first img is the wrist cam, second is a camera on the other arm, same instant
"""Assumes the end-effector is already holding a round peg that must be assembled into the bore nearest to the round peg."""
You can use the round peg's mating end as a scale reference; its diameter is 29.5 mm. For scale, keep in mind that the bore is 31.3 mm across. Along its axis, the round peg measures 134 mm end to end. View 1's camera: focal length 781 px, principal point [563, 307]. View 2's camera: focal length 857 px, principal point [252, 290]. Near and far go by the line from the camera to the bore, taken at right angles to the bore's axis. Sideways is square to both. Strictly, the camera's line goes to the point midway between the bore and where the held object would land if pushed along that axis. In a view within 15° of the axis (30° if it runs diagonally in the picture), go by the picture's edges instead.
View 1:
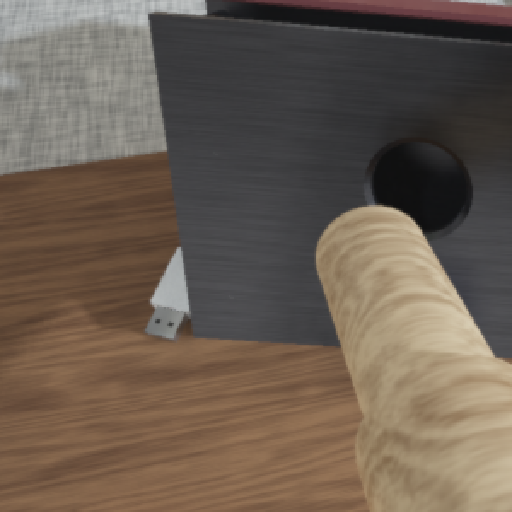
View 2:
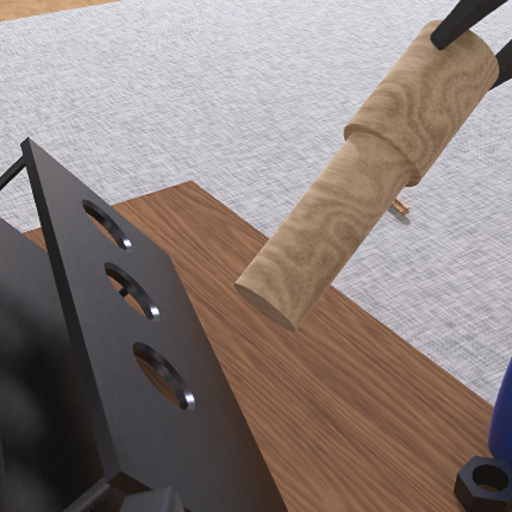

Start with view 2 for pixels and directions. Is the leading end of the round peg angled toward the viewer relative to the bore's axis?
Yes

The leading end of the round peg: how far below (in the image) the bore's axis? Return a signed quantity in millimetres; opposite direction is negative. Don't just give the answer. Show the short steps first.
Leading end at [264, 307], bore at [164, 376]
Gap along the axis ≈ 48.6 mm
Pushed straight in, it lands at [172, 388]
Its miss has a component of 14.3 px toward the bottom of the picture
Scale that way ≈ 2.54 px/mm
Offset = 14.3 / 2.54 = 5.6 mm
Final answer: 5.6

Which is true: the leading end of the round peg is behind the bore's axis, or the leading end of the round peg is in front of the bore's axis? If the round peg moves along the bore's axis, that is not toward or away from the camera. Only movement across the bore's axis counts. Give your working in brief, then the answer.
View 2: leading end at [264, 307], bore at [164, 376]
View 1: leading end at [372, 255], bore at [418, 190]
Let g be the gap along the axis, d the offset away from view 2's camera, and s the offset downward in view 2
s ≈ 5.6 mm
In view 2 it looks 45.6 mm out along the axis: 0.95 g + 0.3 d = 45.6
In view 1 it looks -4.1 mm across the axis (right is positive): 0.96 d - 0.29 s = -4.1
Solving: g = 48.8 mm, d = -2.6 mm
Final answer: In front

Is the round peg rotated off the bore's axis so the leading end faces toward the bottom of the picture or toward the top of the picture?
Down
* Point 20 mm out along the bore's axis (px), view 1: [408, 211]
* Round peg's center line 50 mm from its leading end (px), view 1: [416, 356]
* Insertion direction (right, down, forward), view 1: [-0.02, -0.45, 0.89]
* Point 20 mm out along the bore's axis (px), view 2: [201, 343]
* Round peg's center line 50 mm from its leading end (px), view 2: [340, 208]
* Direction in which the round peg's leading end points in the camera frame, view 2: [-0.60, 0.78, -0.18]
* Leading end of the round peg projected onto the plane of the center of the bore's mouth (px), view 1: [401, 197]
